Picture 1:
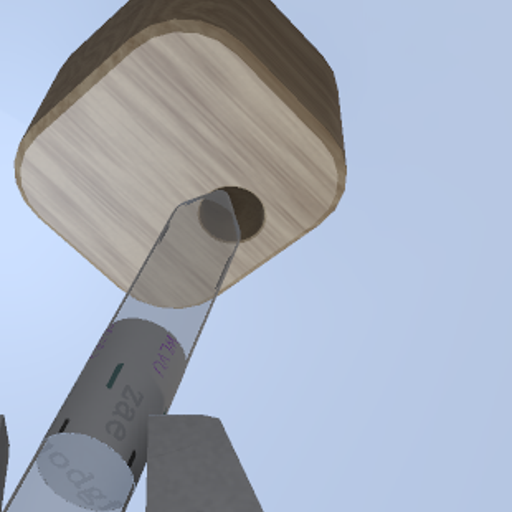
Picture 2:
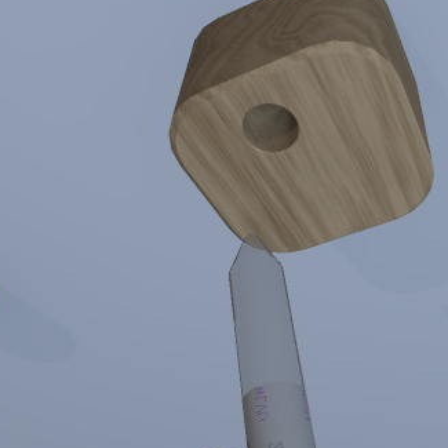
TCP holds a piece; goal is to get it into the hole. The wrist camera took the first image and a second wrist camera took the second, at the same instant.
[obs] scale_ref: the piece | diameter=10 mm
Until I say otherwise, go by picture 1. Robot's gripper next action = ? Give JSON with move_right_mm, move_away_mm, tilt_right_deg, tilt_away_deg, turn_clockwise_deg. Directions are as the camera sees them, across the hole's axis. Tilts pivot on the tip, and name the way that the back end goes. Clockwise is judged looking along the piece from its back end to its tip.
{"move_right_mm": 2.0, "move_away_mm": 13.5, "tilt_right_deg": 11, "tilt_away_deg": -1, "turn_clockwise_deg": 0}
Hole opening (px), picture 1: (231,215)
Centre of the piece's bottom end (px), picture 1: (220,197)
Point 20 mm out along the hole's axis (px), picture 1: (224,288)
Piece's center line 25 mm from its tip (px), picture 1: (169,301)
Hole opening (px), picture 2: (270,129)
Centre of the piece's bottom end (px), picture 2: (251,238)
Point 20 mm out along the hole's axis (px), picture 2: (264,195)
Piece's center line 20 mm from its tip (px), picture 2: (263,321)
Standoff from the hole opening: 16.7 mm
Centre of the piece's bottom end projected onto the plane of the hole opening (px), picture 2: (257,183)
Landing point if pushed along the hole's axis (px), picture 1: (227,142)
